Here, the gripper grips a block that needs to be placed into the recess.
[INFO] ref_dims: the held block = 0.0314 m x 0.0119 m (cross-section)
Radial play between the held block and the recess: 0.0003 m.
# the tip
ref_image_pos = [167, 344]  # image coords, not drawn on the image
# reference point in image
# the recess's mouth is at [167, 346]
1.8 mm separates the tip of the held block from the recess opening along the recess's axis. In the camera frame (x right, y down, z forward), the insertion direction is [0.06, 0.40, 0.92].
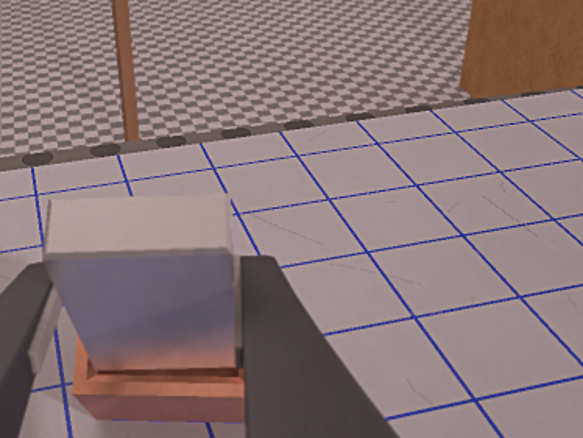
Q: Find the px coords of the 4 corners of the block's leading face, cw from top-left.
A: [102, 325], [232, 322], [233, 364], [99, 368]

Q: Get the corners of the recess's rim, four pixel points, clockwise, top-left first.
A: [100, 318], [239, 320], [238, 375], [95, 372]

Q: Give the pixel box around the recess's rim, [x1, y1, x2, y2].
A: [95, 318, 239, 375]

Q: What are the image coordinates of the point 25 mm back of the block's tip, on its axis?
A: [154, 295]

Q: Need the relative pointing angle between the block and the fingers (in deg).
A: 58

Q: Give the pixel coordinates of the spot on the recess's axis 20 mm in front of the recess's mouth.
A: [158, 319]

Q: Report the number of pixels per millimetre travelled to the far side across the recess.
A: 4.3

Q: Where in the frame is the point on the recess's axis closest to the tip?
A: [167, 344]

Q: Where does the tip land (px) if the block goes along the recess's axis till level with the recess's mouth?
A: [167, 347]

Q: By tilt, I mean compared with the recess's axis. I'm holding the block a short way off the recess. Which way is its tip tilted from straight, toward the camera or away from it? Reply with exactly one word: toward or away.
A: toward

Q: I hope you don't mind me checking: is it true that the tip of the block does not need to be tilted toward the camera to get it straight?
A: Yes

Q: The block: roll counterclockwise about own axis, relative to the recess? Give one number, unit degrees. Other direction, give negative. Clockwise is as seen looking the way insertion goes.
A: 2

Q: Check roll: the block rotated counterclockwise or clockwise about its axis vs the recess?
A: counterclockwise

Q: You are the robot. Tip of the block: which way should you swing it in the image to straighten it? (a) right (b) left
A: a

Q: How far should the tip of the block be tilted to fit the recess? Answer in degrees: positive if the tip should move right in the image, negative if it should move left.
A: +2°

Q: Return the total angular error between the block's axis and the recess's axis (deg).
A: 7
